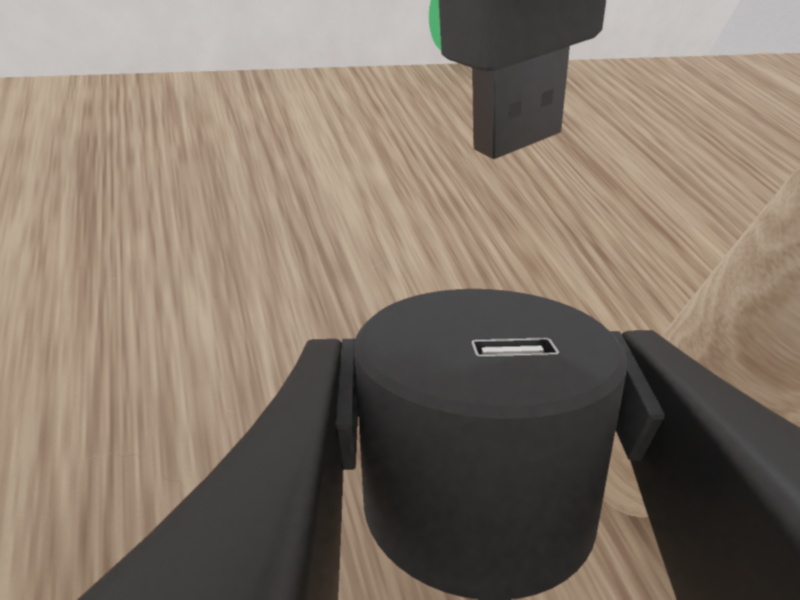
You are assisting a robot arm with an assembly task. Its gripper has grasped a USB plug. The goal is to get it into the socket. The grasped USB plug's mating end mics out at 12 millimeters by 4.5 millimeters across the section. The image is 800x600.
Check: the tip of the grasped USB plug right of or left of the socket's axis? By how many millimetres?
Left, 1.7 mm
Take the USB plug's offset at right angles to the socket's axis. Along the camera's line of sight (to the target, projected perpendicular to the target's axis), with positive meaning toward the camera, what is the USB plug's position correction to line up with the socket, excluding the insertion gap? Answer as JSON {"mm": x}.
{"mm": 0.8}
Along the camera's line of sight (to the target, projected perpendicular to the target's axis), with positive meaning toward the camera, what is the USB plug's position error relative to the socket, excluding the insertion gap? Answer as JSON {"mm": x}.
{"mm": -0.8}
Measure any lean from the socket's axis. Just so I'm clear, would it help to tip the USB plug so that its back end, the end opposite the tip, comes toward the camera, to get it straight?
No
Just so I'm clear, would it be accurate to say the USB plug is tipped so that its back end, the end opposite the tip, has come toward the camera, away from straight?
Yes
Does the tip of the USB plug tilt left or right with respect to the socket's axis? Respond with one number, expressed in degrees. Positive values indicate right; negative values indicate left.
1
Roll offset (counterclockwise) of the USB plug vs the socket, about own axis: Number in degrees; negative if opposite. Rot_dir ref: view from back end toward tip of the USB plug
28
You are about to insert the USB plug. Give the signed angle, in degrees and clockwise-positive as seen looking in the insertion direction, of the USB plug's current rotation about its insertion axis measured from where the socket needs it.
-28°
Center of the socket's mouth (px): [514, 347]
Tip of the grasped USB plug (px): [517, 141]
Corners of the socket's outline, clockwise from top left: [473, 341], [548, 339], [557, 353], [478, 355]
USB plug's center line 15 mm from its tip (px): [522, 19]
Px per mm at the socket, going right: 6.5
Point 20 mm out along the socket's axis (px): [524, 223]
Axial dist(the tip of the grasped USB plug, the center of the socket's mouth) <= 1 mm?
No
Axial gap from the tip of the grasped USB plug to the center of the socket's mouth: 31.1 mm
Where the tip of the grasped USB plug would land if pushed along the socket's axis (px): [503, 343]
